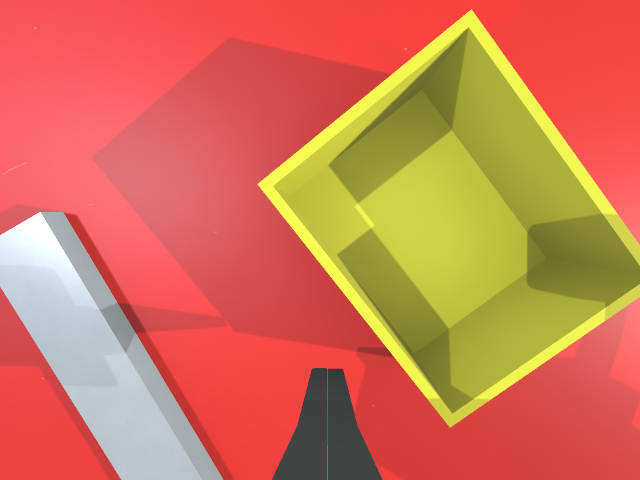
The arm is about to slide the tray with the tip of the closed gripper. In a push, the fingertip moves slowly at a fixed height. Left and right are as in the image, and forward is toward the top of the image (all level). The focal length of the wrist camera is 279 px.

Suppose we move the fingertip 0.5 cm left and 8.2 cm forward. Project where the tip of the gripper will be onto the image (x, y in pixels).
(316, 185)

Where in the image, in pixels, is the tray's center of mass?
(428, 228)

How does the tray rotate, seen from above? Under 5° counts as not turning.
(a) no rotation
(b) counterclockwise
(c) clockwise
c

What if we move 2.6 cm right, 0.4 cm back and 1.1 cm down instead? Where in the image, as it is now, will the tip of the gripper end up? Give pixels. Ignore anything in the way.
(381, 367)
